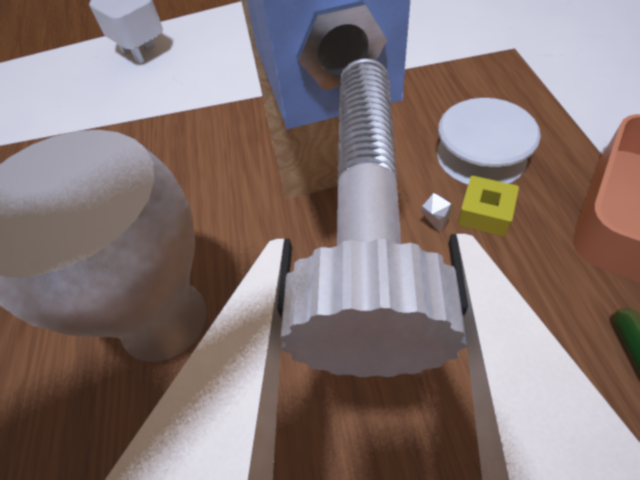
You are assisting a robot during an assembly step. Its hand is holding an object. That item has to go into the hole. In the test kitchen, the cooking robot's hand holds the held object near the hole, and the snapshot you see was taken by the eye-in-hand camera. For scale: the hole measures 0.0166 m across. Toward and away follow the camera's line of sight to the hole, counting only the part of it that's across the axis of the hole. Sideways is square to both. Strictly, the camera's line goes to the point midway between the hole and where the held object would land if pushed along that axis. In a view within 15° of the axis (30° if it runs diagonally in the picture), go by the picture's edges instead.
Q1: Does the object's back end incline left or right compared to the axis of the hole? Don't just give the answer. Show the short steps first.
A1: Leading end at (364, 79)
50 mm back along its center line: (367, 198)
If it were straight, that would be at (428, 188)
The difference has a component of 56.9 px left
At about 3.91 px/mm, that's 56.9 / 3.91 = 14.6 mm
Its back end leans asin(14.6 / 50) = 17° that way, so its leading end points right
So: Left

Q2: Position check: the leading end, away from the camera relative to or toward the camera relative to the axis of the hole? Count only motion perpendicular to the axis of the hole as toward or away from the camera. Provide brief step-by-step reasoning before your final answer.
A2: Leading end at (364, 79), hole at (343, 50)
Gap along the axis ≈ 3.6 mm
Pushed straight in, it lands at (360, 72)
Its miss has a component of 28.4 px away from the camera
Scale that way ≈ 2.62 px/mm
Offset = 28.4 / 2.62 = 10.8 mm
So: Away

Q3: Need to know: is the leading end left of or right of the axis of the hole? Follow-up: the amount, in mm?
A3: Right, 1.2 mm
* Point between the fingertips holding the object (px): (368, 240)
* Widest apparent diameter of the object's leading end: 45 px
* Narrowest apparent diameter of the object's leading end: 38 px
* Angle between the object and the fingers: 0°
